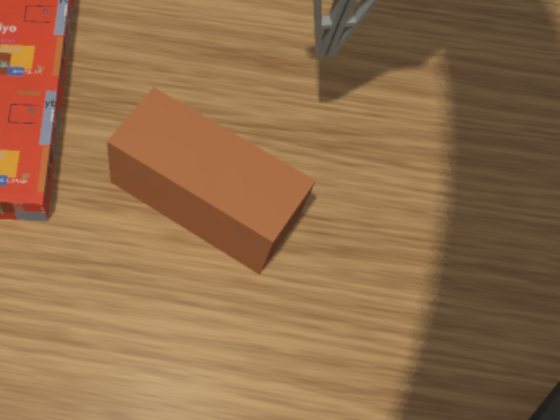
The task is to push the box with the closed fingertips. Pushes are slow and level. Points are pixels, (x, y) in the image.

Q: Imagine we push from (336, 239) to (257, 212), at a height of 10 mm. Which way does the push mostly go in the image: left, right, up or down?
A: left

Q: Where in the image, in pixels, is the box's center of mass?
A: (206, 181)

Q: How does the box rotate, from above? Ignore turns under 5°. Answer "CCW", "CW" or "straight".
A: straight
